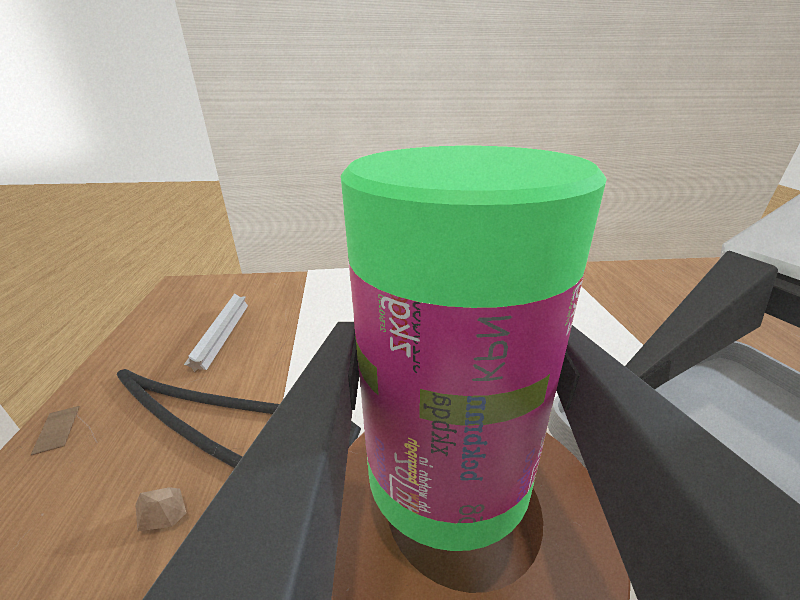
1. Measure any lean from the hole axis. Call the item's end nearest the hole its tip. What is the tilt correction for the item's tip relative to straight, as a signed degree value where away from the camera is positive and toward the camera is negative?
+2°

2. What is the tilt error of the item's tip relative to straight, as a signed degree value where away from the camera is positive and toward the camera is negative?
-2°

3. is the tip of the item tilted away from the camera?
no

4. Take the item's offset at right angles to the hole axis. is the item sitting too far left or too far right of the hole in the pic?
too far left

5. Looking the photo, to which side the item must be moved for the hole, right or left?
Right

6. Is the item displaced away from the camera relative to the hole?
No

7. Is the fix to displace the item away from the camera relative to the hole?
Yes

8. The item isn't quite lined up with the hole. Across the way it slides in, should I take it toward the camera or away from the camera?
away

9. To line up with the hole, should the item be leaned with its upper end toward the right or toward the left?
Its upper end should be leaned toward the right.
